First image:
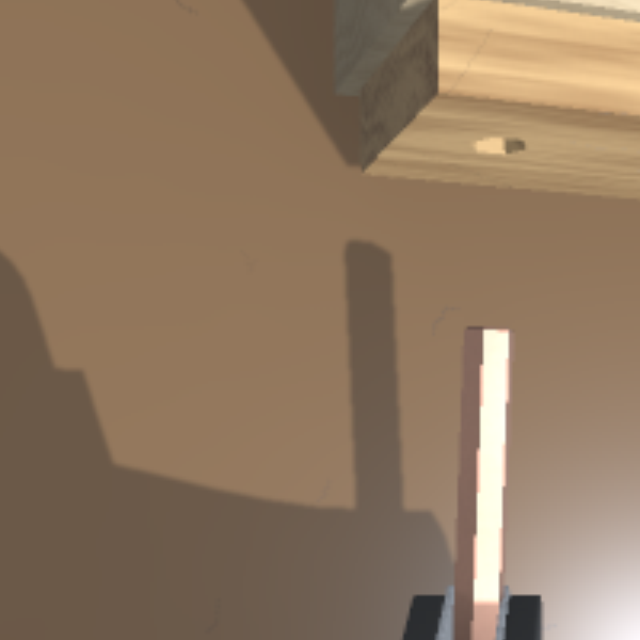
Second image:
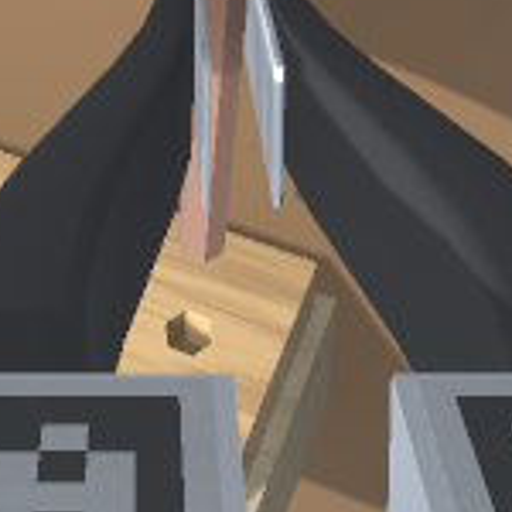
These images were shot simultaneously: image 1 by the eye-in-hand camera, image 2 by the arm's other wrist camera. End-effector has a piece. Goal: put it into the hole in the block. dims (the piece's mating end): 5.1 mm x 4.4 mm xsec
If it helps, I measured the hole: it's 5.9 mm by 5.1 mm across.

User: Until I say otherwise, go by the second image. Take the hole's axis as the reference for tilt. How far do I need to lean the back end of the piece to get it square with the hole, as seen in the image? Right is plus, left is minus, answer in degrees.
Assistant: -4°
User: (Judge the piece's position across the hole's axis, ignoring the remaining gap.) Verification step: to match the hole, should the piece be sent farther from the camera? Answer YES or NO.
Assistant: YES
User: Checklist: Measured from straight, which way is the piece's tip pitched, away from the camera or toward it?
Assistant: The tip is pitched 6° toward the camera.
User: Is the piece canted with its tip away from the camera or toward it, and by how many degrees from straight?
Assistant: Tip toward the camera, 6°
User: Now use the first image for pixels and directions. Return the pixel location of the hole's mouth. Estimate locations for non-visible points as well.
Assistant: [499, 146]
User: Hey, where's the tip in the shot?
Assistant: [489, 328]
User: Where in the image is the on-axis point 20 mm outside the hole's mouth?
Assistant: [503, 345]
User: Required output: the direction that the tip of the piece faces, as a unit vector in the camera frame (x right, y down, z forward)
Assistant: [0.04, -1.00, -0.02]
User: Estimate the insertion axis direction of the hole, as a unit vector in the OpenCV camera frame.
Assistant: [-0.03, -1.00, 0.09]
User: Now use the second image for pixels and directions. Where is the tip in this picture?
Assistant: [200, 246]
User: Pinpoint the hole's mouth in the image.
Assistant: [189, 332]
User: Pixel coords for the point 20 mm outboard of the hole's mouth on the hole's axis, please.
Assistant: [188, 224]
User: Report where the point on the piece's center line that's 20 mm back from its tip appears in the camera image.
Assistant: [212, 105]
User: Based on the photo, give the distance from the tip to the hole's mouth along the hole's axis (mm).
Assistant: 18.5
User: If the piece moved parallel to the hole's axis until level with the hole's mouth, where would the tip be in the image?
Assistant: [200, 346]
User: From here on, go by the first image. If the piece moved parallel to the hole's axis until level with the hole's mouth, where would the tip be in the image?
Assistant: [485, 141]
